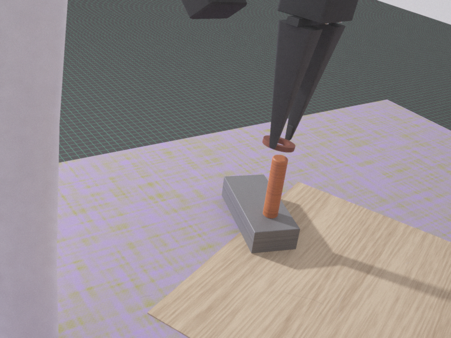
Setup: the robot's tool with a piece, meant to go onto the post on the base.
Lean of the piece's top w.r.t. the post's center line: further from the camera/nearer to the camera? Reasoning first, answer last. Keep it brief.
If it were straight, the piece would be seen about 64° from end-on
It's seen about 74° from end-on
Its top leans 74 - 64 = 10° further from the camera, so its bottom points nearer to the camera
Answer: further
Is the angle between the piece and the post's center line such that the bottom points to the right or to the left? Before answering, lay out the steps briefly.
Bottom at (278, 146)
10 mm back along its center line: (281, 135)
If it were straight, that would be at (279, 135)
The difference has a component of 1.3 px to the right
At about 1.17 px/mm, that's 1.3 / 1.17 = 1.1 mm
Its top leans asin(1.1 / 10) = 6° that way, so its bottom points to the left
Answer: left
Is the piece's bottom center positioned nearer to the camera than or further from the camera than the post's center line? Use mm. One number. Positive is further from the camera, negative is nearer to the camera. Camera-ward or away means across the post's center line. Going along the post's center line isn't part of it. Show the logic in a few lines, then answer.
Bottom at (278, 146), post at (280, 157)
Gap along the axis ≈ 10.1 mm
Pushed straight on, it lands at (276, 156)
Its miss has a component of 0.7 px further from the camera
Scale that way ≈ 0.52 px/mm
Offset = 0.7 / 0.52 = 1.3 mm
Answer: 1.3
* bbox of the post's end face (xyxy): [273, 154, 287, 161]
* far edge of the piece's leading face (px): (278, 141)
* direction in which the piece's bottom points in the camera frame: [-0.25, 0.91, 0.33]
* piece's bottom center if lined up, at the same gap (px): (282, 147)
